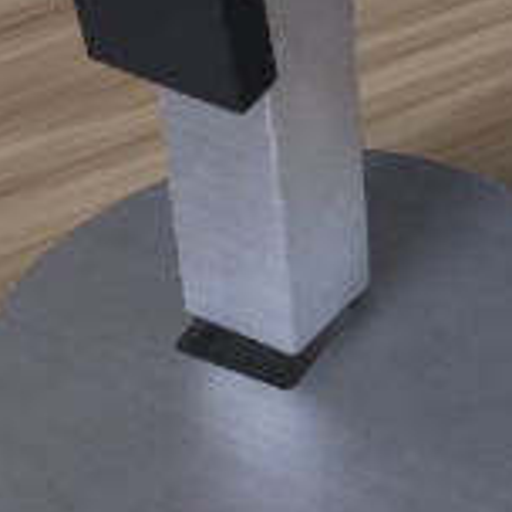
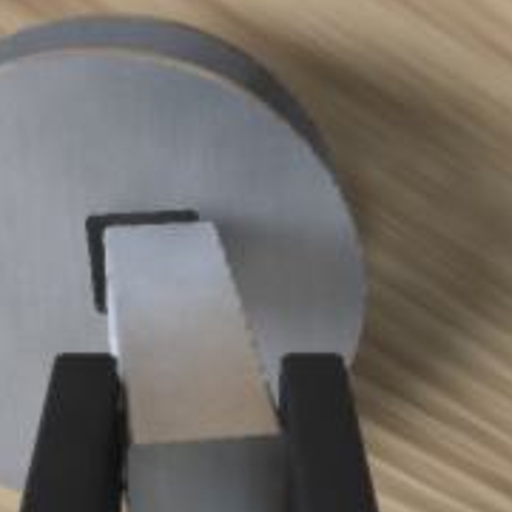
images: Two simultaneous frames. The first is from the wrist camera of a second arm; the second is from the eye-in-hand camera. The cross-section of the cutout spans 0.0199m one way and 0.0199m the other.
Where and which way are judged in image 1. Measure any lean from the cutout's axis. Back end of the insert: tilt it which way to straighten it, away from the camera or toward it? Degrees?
Toward the camera, 6°
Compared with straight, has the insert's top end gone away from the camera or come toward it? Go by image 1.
Away
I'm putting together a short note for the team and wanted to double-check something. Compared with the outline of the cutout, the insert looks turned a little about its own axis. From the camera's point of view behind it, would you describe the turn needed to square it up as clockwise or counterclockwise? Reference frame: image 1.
Counterclockwise
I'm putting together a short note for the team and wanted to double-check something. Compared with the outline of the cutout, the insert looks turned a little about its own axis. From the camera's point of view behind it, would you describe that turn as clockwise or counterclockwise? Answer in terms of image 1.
Clockwise
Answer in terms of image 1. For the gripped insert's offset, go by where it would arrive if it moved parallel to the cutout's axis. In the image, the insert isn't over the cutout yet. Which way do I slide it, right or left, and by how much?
Left, 2.3 mm
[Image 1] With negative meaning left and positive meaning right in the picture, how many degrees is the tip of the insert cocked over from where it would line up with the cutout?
-5°
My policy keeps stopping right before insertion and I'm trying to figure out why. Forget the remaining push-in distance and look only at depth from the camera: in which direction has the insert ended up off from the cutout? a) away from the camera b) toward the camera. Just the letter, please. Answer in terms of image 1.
a
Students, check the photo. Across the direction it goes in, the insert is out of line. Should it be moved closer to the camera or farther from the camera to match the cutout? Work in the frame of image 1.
Closer
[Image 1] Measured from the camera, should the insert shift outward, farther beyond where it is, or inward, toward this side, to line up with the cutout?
Inward
